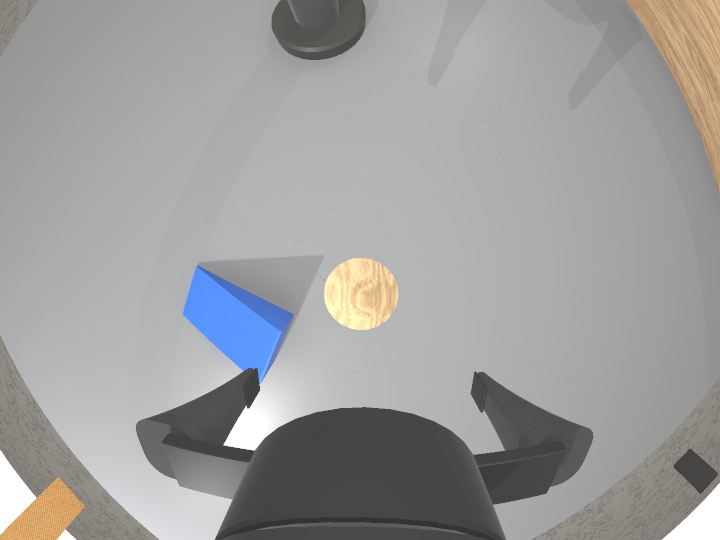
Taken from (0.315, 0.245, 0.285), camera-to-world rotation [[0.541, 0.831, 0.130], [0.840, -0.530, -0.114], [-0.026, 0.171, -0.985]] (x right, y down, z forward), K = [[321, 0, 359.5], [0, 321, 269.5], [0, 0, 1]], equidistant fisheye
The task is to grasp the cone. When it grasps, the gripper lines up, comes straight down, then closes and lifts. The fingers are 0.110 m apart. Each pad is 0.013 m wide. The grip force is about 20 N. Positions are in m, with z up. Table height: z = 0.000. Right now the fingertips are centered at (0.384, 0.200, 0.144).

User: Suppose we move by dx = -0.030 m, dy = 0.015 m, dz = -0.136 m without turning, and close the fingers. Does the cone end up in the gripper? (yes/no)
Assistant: no

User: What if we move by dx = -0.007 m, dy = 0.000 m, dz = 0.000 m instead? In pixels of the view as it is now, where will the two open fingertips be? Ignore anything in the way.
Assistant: (249, 368) and (465, 373)

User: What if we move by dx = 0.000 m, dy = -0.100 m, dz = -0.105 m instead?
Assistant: (216, 368) and (332, 377)

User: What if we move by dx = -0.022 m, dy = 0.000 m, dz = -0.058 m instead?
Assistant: (267, 312) and (432, 315)

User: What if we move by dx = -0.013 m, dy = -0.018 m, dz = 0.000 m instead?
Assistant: (220, 372) and (430, 382)
